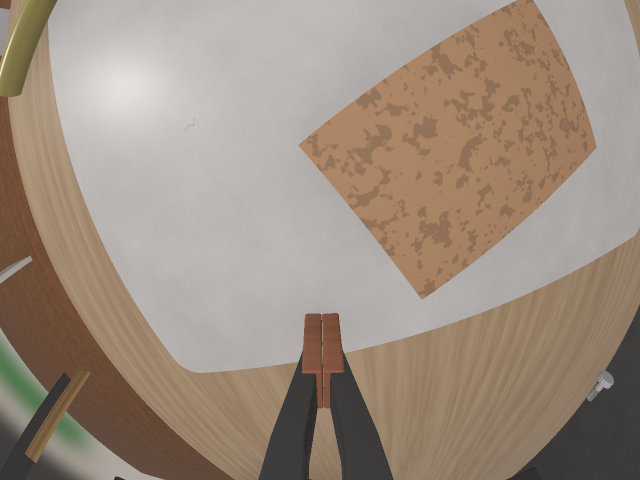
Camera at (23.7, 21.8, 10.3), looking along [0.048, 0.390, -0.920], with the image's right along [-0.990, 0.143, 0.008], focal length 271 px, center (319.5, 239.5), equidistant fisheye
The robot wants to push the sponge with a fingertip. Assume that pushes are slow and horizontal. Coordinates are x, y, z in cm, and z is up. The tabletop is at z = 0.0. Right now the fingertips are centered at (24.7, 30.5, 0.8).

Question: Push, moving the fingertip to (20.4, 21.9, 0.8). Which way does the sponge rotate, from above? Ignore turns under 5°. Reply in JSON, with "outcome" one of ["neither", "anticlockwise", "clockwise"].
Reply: {"outcome": "clockwise"}

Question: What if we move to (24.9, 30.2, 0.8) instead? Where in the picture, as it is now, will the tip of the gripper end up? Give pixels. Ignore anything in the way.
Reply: (317, 329)

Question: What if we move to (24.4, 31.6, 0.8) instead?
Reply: (332, 349)

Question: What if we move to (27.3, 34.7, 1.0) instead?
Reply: (287, 392)
